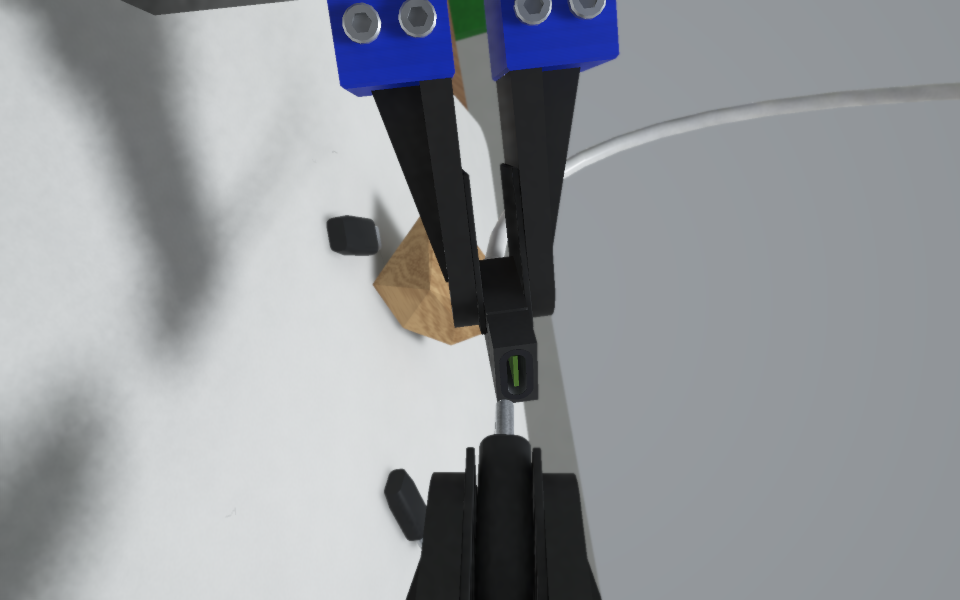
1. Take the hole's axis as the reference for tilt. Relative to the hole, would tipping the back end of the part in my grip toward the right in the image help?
Yes
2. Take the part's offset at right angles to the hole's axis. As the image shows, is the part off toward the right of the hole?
No
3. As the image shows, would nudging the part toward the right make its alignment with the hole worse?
No
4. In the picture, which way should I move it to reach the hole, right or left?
right
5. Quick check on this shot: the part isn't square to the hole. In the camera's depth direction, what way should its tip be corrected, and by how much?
Away from the camera, 3.3°
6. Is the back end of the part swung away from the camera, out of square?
Yes
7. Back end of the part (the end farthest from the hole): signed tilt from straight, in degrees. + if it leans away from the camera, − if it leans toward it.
3.3°
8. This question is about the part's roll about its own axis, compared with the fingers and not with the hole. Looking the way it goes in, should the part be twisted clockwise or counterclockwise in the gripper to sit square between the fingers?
It should be twisted counterclockwise in the gripper.
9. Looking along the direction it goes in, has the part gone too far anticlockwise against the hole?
No
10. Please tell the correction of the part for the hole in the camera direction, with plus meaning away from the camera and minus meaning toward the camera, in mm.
+4 mm
